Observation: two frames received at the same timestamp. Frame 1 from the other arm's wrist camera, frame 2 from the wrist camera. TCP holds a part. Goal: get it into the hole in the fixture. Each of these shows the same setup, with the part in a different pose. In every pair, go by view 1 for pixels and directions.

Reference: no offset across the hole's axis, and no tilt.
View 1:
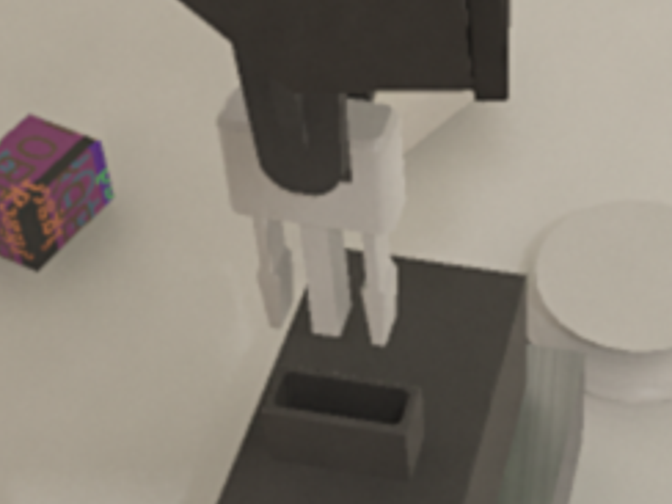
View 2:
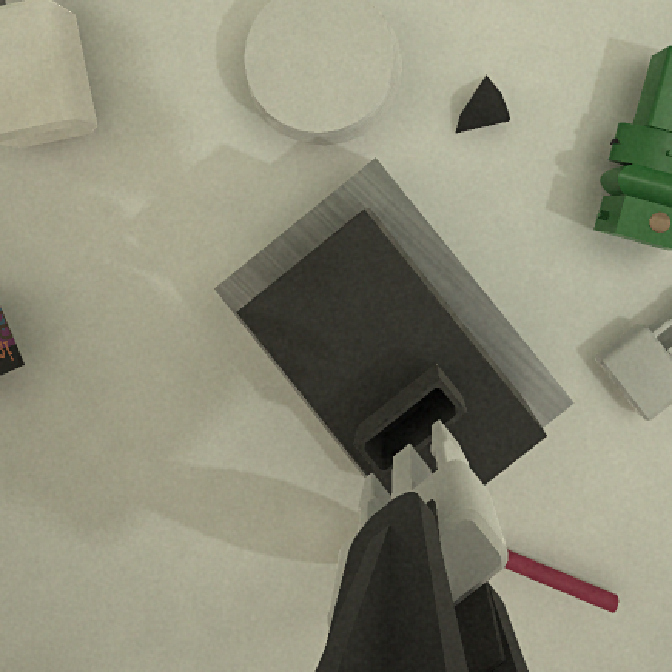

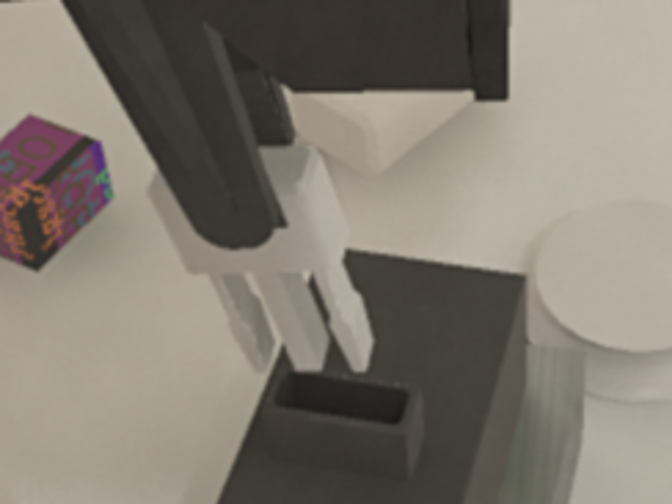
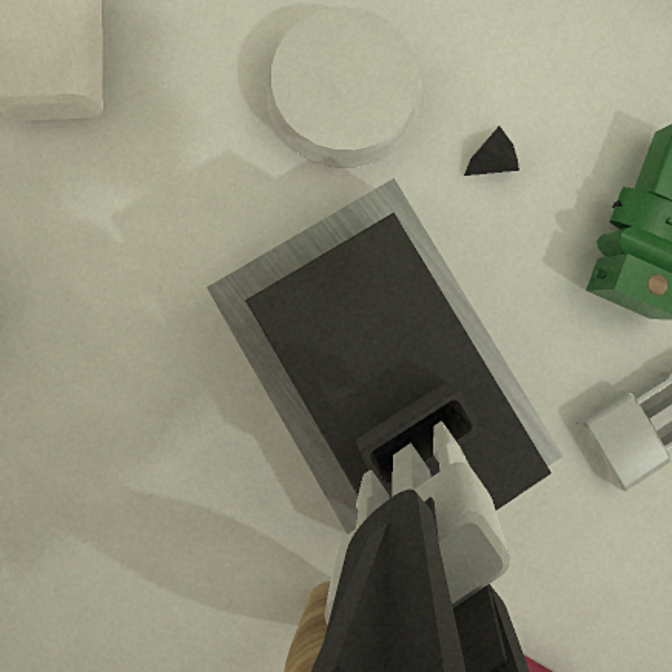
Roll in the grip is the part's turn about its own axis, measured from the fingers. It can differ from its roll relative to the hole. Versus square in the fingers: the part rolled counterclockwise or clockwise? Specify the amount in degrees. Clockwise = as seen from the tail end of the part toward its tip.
clockwise, 3.9°
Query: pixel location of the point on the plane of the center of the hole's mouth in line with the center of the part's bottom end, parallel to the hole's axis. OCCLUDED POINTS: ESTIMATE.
(319, 393)
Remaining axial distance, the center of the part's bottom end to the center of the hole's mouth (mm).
9 mm

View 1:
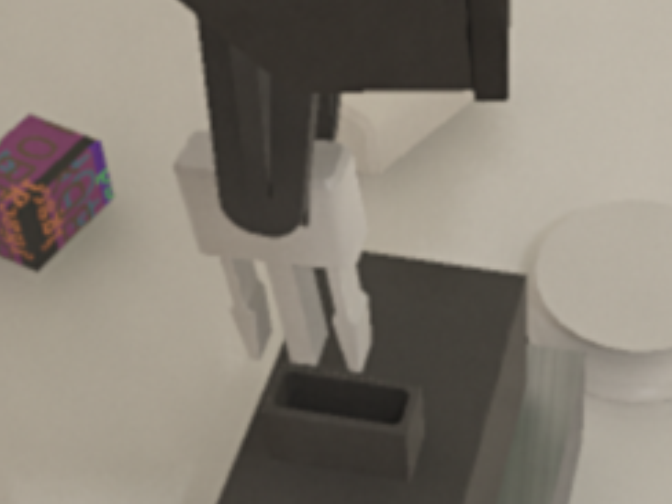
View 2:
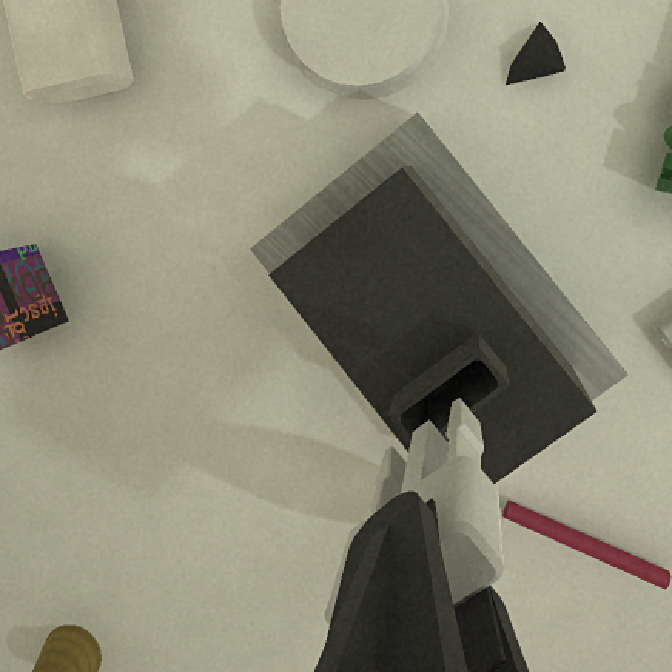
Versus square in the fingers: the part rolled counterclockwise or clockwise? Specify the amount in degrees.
clockwise, 0.1°
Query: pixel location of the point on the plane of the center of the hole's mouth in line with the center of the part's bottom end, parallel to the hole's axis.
(316, 396)
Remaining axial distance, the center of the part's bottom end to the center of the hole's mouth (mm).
11 mm

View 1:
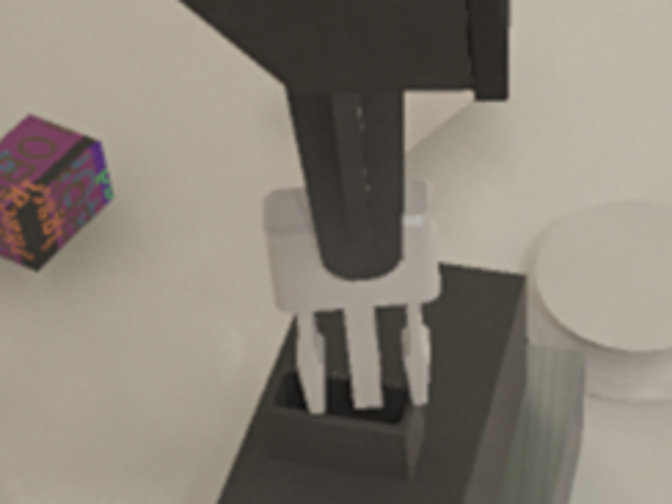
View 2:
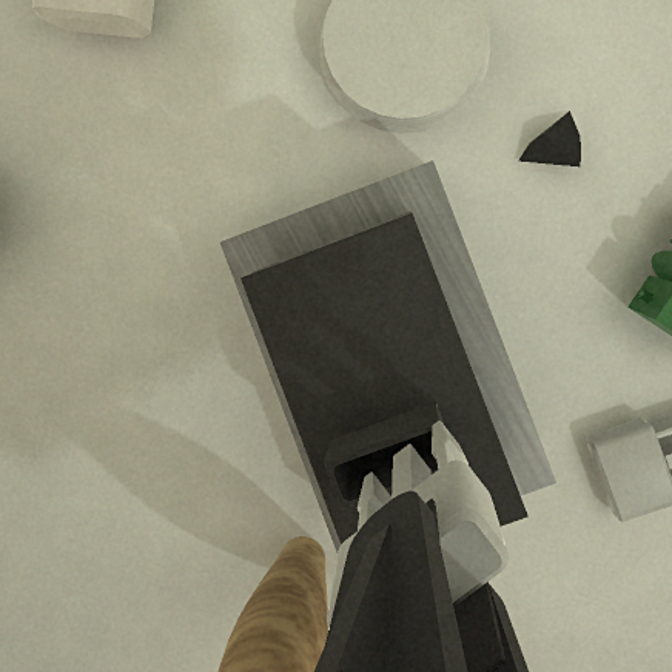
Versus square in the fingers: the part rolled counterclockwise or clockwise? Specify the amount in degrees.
clockwise, 1.0°
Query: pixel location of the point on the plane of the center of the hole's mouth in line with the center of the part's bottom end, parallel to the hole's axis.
(369, 401)
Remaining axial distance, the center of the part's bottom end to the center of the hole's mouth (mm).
2 mm
